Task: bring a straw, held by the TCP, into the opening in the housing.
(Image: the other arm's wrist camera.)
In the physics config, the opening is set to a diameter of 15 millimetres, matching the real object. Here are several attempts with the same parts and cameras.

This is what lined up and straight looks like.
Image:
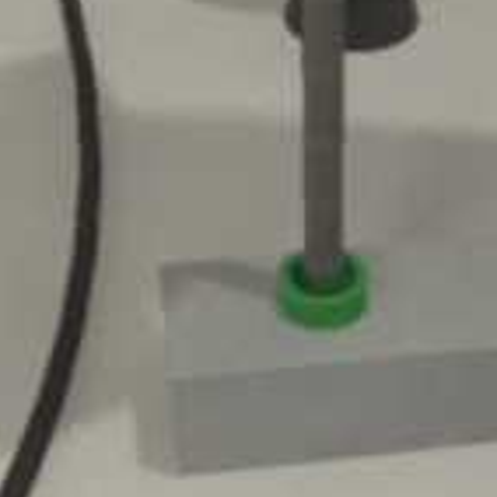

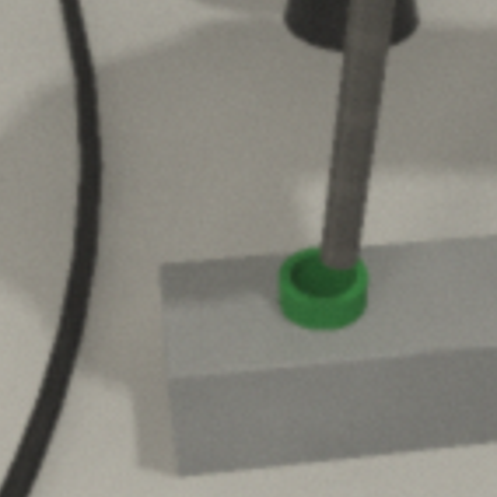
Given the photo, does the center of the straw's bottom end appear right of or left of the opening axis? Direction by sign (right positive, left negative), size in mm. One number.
3.3
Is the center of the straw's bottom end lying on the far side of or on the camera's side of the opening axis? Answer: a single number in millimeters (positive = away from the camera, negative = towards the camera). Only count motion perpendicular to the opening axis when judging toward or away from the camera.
-7.3
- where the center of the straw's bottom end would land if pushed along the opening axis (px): [338, 297]
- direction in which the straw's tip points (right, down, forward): [-0.13, 0.79, 0.60]

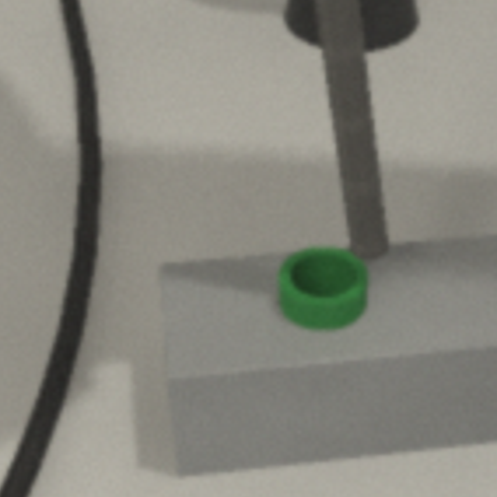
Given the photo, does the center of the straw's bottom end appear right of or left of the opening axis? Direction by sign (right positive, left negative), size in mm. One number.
10.1
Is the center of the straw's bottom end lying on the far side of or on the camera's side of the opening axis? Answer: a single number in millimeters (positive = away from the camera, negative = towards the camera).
-0.4
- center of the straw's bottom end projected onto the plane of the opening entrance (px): [369, 276]
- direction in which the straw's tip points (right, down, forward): [0.09, 0.72, 0.69]
